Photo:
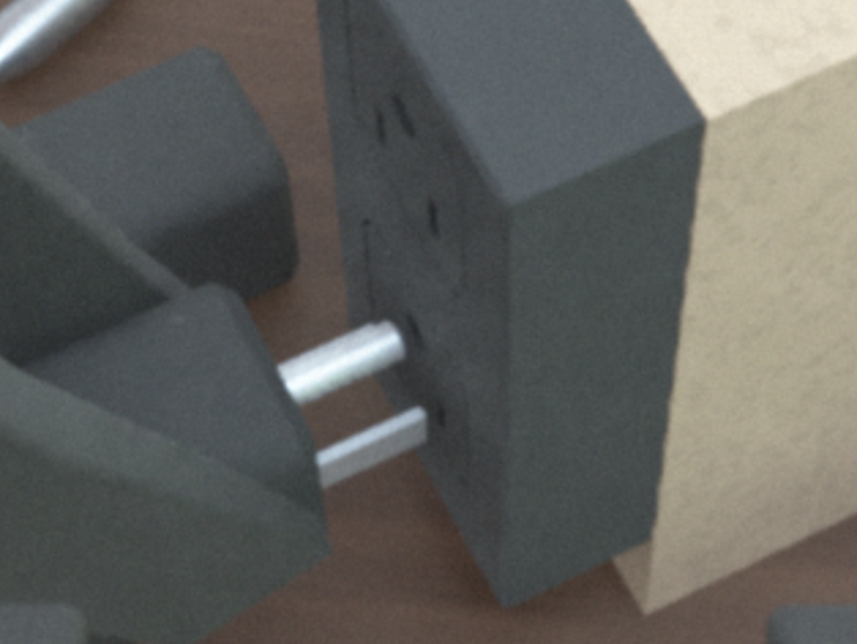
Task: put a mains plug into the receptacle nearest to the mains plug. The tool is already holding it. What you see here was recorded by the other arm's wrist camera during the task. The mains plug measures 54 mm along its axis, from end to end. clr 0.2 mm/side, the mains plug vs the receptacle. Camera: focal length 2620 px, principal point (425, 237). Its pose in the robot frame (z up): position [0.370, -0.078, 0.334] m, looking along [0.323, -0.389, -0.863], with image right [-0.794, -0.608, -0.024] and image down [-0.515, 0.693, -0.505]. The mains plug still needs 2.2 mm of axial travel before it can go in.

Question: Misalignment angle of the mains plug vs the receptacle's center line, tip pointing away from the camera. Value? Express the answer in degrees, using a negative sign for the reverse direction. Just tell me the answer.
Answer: 0

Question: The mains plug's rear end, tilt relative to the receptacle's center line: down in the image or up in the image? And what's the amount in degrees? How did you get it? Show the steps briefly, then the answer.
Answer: Tip at (400, 361)
20 mm back along its center line: (249, 430)
If it were straight, that would be at (248, 429)
The difference has a component of 1.1 px down in the image
At about 8.47 px/mm, that's 1.1 / 8.47 = 0.1 mm
Its rear end leans asin(0.1 / 20) = 0° that way
Answer: 0°

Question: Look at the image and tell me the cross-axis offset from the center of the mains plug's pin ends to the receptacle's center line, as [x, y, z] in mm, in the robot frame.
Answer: [0.0, 0.0, 0.0]

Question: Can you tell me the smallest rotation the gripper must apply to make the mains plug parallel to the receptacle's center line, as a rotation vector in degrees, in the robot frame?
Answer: [0, 0, 0]

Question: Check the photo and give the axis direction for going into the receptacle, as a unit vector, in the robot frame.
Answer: [-0.44, -0.90, 0.00]

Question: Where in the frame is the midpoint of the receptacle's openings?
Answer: (416, 353)

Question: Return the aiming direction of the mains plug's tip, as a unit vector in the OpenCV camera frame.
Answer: [0.89, -0.40, 0.21]

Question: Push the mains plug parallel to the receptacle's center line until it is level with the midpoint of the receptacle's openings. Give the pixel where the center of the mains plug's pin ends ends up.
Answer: (416, 353)

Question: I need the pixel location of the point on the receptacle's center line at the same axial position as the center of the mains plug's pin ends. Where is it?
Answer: (400, 361)
